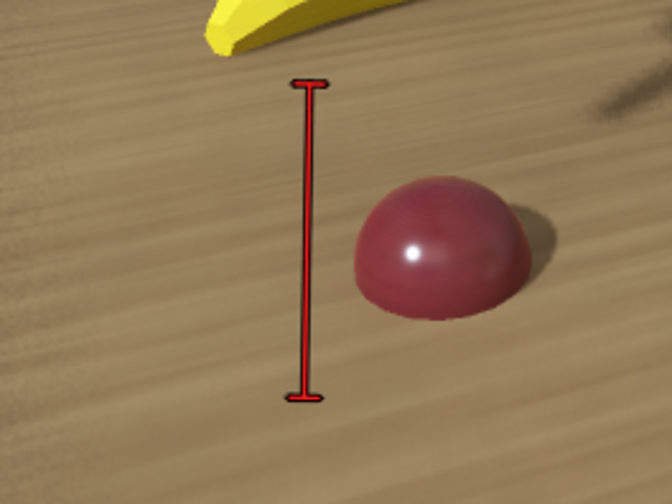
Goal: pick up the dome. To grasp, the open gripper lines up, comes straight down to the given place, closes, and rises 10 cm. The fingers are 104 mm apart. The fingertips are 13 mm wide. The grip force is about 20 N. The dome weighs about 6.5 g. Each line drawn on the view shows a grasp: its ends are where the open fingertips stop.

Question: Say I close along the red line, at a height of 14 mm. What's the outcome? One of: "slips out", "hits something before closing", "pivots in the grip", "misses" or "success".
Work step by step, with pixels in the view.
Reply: Open fingertips: (309, 83) and (304, 397)
Way in: clear.
Between the pads: nothing. They close 8 mm to the side of it.
Answer: misses
